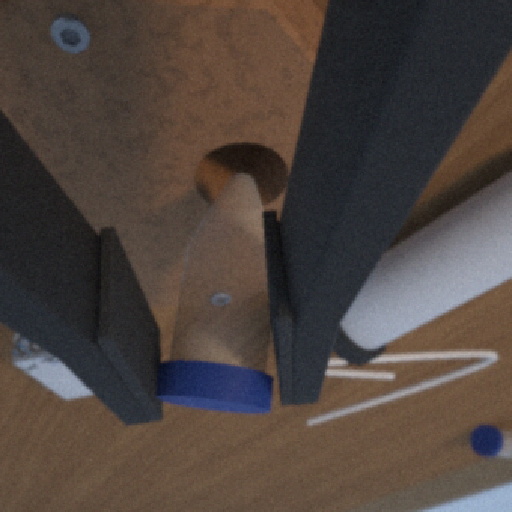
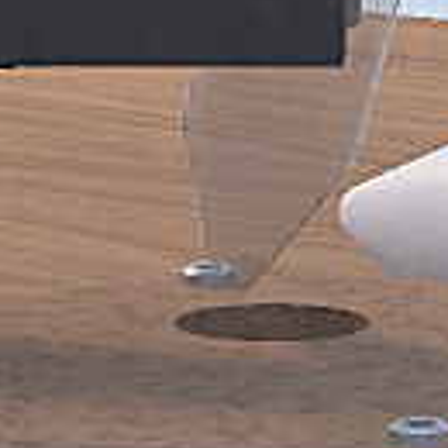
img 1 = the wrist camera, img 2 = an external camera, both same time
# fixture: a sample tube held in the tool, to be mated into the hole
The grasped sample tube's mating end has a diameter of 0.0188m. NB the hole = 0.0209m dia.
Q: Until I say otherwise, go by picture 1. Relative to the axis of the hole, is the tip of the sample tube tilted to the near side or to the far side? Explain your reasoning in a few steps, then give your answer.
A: If it were straight, the sample tube would be seen about 46° from end-on
It's seen about 62° from end-on
Its back end leans 62 - 46 = 16° to the far side, so its tip points to the near side
=> Near side
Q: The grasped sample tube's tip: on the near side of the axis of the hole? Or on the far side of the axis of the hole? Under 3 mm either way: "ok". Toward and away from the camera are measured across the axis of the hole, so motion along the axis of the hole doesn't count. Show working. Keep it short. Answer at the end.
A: Picture 1: tip at (242, 178), hole at (241, 179)
Picture 2: tip at (229, 280), hole at (273, 322)
Let g be the gap along the axis, d the offset away from picture 1's camera, and s the offset to the right in picture 1
s ≈ 0.2 mm
In picture 1 it looks -0.1 mm out along the axis: 0.72 g + 0.7 d = -0.1
In picture 2 it looks -4.5 mm across the axis (right is positive): 1.0 d + 0.06 s = -4.5
Solving: g = 4.2 mm, d = -4.5 mm
=> Near side
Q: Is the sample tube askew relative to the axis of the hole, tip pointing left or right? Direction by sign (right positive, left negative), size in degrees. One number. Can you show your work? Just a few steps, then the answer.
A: Tip at (242, 178)
30 mm back along its center line: (224, 315)
If it were straight, that would be at (257, 299)
The difference has a component of 35.6 px left
At about 5.17 px/mm, that's 35.6 / 5.17 = 6.9 mm
Its back end leans asin(6.9 / 30) = 13° that way, so its tip points right
=> +13
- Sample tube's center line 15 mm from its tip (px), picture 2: (264, 154)
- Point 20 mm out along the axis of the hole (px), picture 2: (273, 134)
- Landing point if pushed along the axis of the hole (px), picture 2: (229, 321)
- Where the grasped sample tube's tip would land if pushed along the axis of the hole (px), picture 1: (241, 163)
